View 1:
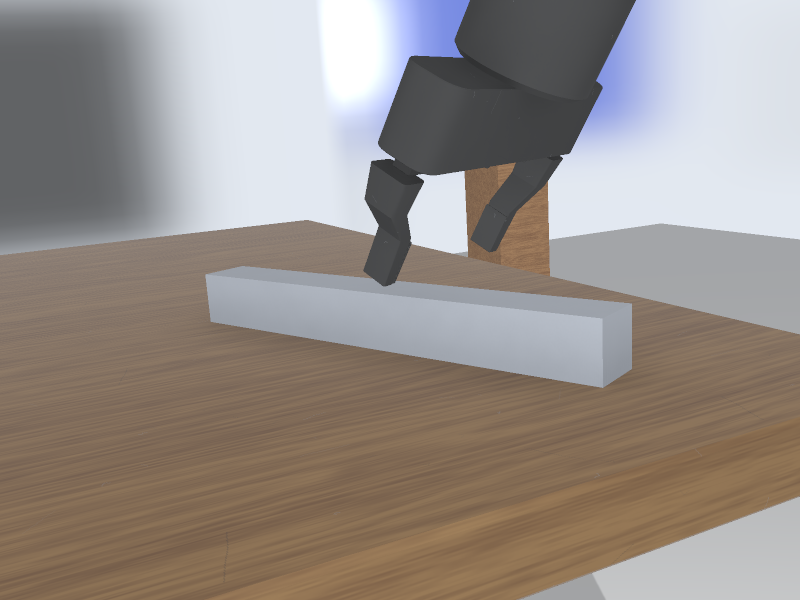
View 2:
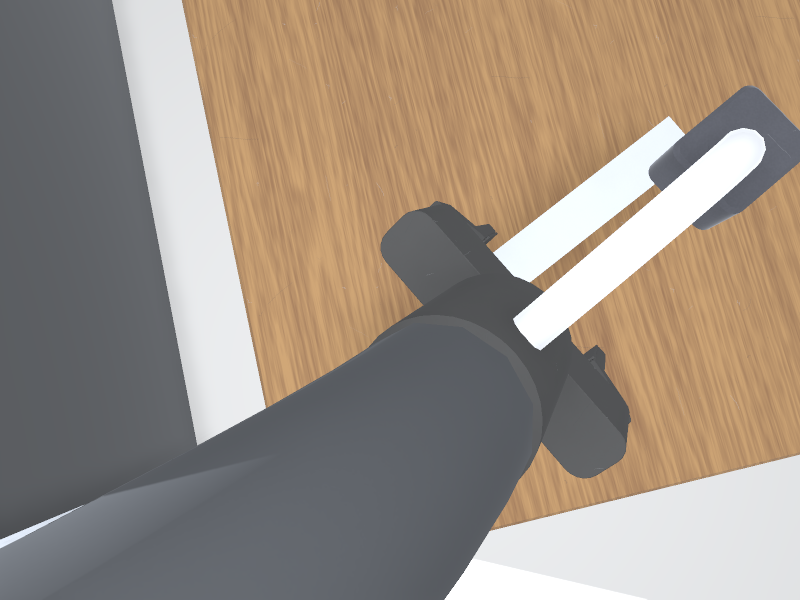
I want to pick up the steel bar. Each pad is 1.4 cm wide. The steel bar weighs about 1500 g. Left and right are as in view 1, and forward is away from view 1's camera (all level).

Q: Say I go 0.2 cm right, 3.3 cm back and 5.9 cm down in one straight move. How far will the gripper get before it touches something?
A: About 4.1 cm
